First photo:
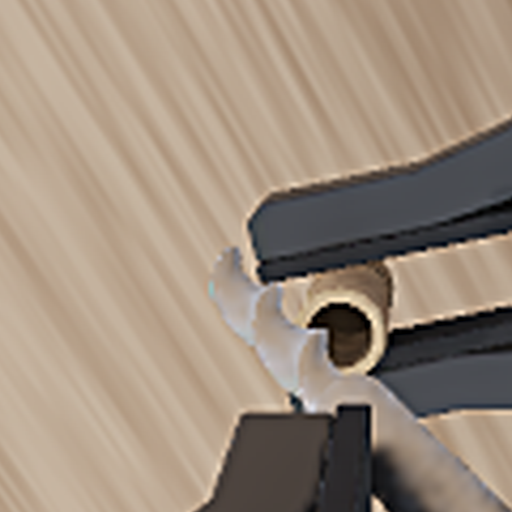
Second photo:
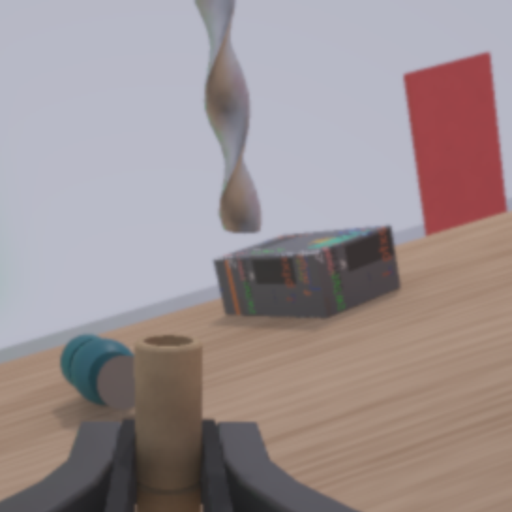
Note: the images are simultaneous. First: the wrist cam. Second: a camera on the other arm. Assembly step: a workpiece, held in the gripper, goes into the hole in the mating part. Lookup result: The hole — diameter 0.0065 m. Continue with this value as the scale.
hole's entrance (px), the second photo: (168, 340)
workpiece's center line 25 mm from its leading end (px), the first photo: (299, 353)
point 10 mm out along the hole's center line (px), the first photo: (334, 356)
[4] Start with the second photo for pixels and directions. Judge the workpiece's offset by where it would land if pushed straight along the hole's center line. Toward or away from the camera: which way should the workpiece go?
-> Toward the camera
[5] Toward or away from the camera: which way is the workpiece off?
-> Away from the camera
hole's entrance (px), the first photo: (340, 335)
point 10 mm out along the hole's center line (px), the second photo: (168, 261)
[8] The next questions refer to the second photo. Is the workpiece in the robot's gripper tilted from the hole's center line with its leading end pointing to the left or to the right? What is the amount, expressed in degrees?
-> right, 8.6°
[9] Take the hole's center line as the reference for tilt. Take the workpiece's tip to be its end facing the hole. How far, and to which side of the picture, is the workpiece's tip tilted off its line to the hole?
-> 8.6° to the right
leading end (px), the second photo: (241, 229)
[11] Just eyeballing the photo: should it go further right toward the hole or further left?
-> It should go further left.
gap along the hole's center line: 13.1 mm
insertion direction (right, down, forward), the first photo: [-0.01, -0.25, 0.97]
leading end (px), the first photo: (225, 274)
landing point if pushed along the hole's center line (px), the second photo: (239, 328)
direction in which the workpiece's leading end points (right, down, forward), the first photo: [-0.34, -0.33, 0.88]
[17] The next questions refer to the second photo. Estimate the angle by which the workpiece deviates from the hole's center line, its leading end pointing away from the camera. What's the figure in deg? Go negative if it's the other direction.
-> 17.9
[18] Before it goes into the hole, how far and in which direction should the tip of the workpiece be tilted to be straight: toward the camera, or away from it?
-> 17.9° toward the camera
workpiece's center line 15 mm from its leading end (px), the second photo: (228, 111)
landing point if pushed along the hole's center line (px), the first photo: (241, 253)
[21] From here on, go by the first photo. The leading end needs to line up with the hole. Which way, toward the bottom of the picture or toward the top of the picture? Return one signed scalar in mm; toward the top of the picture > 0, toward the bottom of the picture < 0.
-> -7.9
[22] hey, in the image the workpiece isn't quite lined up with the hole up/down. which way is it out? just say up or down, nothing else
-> up
